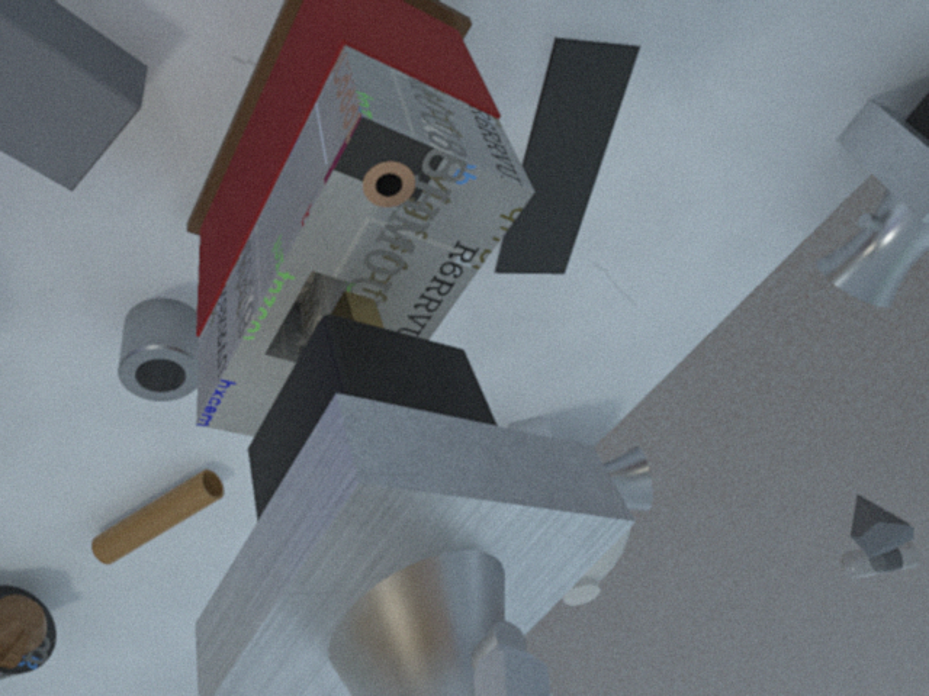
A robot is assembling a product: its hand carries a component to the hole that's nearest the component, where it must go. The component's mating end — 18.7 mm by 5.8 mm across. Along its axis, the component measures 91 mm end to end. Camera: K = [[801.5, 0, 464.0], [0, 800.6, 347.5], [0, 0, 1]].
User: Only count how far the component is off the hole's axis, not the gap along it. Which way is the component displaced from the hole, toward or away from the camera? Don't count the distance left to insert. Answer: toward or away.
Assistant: away
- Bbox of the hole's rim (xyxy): [264, 270, 356, 365]
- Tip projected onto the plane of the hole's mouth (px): (336, 327)

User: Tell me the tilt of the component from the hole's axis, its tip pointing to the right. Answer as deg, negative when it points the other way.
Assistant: -5

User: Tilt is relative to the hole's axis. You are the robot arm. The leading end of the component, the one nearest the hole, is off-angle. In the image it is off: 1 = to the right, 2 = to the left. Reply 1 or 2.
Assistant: 2
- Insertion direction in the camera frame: [-0.21, -0.69, 0.70]
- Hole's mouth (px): (309, 320)
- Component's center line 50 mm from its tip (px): (400, 559)
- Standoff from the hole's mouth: 1 mm
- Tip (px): (336, 330)
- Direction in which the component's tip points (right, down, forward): [-0.29, -0.66, 0.70]

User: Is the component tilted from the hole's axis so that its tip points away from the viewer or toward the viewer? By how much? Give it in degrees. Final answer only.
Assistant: Away, 1 degree

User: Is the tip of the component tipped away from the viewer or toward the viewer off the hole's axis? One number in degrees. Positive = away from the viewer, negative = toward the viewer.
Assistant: +1
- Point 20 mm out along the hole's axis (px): (318, 401)
